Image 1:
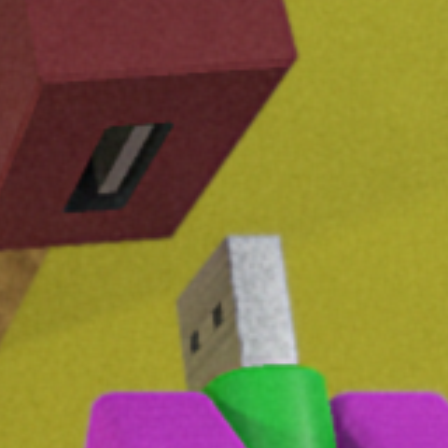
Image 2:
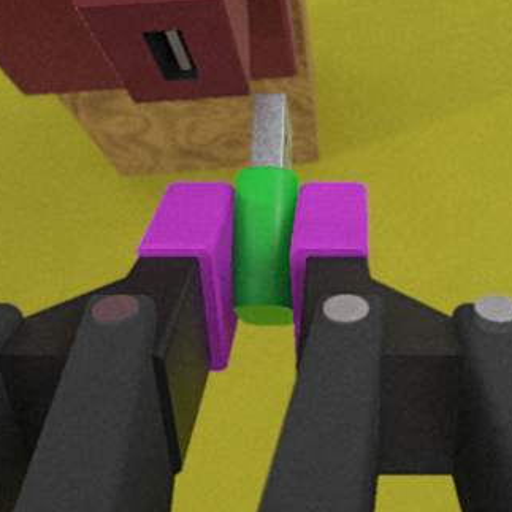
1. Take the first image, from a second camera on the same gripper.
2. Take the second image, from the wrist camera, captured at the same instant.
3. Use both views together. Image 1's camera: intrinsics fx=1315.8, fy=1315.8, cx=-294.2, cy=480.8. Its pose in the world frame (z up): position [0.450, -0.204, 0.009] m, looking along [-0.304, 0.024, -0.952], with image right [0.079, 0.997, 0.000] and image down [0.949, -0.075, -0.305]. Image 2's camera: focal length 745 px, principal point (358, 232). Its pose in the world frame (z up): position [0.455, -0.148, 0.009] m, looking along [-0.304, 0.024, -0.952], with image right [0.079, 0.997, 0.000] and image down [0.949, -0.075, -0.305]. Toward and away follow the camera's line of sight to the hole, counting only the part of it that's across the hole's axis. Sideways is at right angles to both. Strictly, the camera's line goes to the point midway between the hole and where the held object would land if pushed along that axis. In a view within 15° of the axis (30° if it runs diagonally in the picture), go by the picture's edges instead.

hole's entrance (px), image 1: (115, 170)
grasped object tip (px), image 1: (224, 267)
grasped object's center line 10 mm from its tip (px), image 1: (239, 377)
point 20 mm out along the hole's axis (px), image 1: (163, 414)
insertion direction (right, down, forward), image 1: [-0.08, -0.95, 0.30]
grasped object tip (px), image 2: (274, 112)
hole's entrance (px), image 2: (172, 56)
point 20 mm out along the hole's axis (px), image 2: (172, 194)
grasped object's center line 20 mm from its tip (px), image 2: (269, 239)
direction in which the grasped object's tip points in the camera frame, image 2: [0.00, -0.95, 0.30]
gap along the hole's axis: 3.2 mm
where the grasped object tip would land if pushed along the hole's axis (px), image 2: (273, 92)
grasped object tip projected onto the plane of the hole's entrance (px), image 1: (217, 233)

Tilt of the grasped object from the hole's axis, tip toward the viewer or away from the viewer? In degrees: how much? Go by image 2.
1° toward

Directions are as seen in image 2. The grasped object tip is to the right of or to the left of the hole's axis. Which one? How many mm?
14.0 mm right

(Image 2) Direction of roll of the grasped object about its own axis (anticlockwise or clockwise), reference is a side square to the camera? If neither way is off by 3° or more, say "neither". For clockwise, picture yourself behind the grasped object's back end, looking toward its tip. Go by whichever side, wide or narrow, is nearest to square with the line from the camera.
anticlockwise

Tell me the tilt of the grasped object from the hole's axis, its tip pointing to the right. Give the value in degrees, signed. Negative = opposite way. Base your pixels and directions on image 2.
+4

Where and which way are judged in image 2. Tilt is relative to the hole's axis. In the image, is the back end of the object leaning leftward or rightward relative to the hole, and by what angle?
Leftward, 4°

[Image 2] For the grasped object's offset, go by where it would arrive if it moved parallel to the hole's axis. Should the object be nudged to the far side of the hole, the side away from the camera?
No

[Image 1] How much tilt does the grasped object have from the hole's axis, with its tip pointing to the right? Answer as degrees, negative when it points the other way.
+4

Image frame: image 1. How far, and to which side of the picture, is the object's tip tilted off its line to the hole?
4° to the right
